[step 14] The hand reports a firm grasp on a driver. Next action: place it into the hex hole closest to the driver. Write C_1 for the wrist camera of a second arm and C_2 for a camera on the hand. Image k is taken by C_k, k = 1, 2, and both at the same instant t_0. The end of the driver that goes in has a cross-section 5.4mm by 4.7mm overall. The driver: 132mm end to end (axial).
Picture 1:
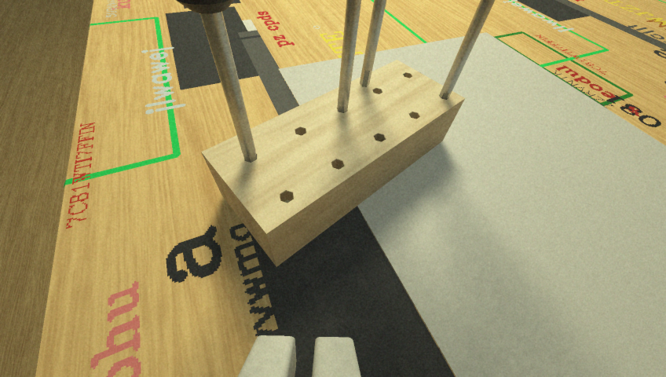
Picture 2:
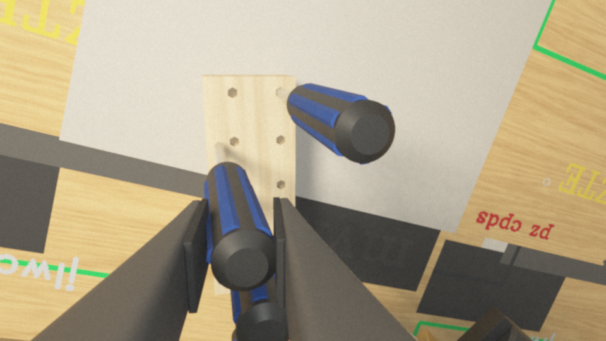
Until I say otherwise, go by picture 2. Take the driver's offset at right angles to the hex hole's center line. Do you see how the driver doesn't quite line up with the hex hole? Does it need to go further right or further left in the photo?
It needs to go further right.
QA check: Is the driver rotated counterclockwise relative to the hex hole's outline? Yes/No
Yes
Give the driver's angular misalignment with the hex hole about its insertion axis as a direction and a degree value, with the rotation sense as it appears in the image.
anticlockwise 14 deg
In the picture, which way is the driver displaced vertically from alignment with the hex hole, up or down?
Down
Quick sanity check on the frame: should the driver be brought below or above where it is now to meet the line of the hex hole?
Above
